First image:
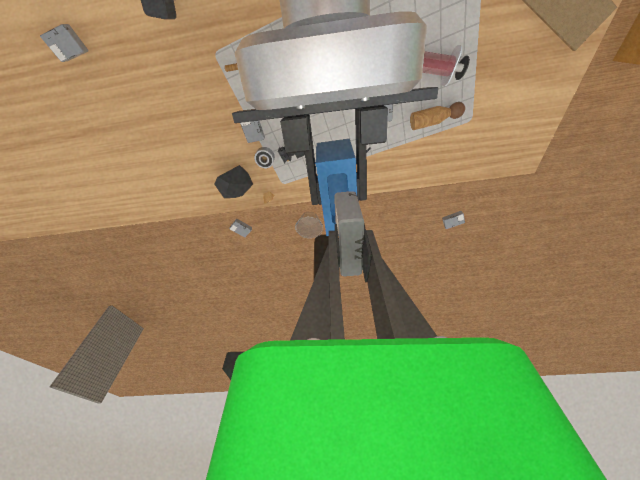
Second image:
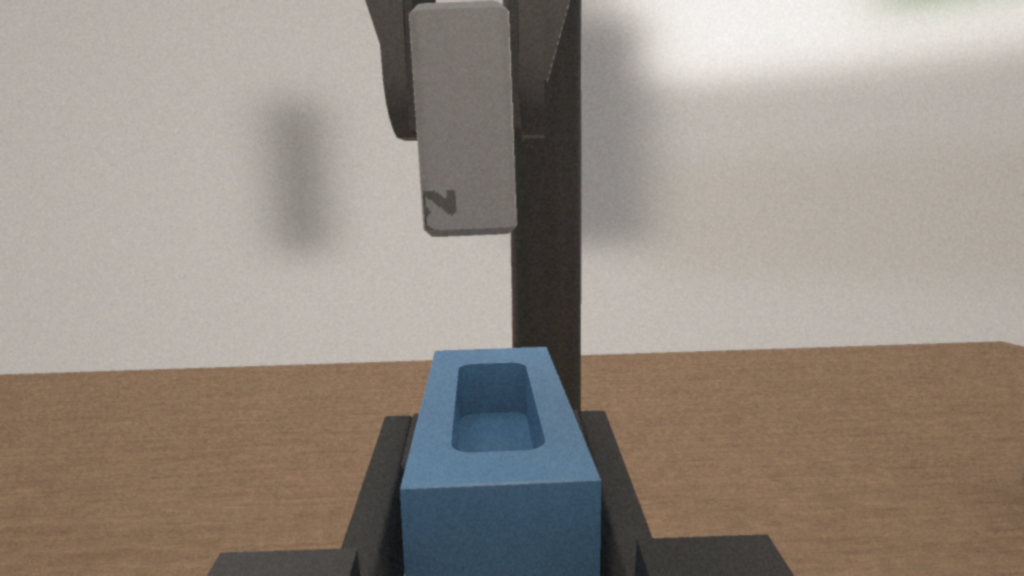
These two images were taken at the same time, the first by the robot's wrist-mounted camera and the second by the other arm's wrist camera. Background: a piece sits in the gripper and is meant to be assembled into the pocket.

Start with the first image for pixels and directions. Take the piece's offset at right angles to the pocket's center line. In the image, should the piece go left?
Yes

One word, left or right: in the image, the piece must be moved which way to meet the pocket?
left

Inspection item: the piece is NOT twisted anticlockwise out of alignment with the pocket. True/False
True

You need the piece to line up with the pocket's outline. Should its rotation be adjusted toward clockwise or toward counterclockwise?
It should be adjusted toward counterclockwise.

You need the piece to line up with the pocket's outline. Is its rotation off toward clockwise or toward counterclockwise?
It's off toward clockwise.

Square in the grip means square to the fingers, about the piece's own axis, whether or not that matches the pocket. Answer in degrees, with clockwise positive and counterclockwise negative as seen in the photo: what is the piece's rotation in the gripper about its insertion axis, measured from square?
-3°

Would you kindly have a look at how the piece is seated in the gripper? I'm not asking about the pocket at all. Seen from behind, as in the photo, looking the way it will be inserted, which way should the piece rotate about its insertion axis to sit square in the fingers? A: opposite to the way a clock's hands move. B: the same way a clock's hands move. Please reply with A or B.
B

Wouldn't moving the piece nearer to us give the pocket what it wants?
No
